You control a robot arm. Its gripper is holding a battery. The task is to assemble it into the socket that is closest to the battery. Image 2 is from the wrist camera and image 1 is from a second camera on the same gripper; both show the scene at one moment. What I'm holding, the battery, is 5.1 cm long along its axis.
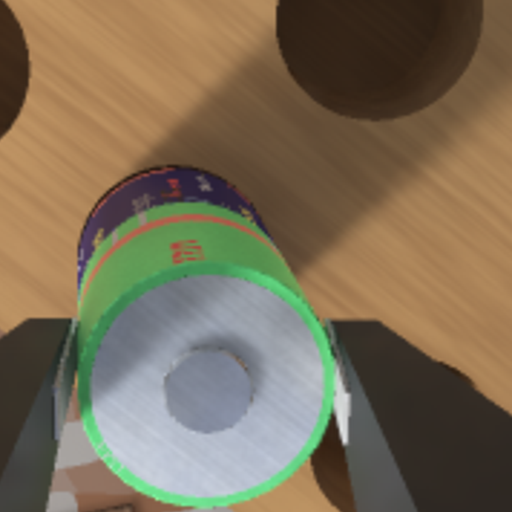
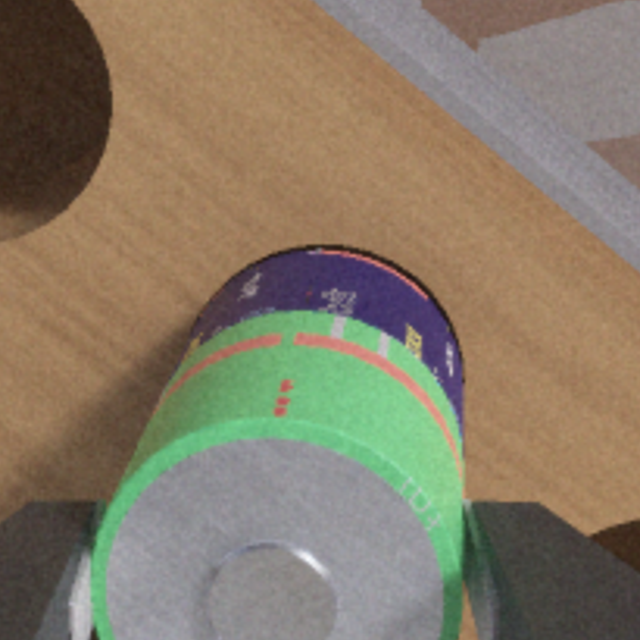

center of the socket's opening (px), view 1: (173, 261)
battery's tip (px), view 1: (174, 263)
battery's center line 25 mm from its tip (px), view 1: (188, 316)
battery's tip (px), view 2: (321, 386)
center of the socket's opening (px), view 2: (321, 383)
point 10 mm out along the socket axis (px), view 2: (323, 416)
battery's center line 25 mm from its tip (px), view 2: (300, 477)
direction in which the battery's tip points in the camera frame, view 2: [0.16, -0.32, 0.93]
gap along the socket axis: 1.1 mm
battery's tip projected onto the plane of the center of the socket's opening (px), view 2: (320, 383)
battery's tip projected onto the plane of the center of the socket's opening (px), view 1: (174, 261)
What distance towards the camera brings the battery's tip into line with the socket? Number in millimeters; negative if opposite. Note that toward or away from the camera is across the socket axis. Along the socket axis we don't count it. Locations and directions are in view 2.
0.0
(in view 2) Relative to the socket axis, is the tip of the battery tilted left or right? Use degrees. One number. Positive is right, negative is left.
5
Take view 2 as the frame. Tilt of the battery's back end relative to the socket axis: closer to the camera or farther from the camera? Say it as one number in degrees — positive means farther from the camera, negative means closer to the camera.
-1
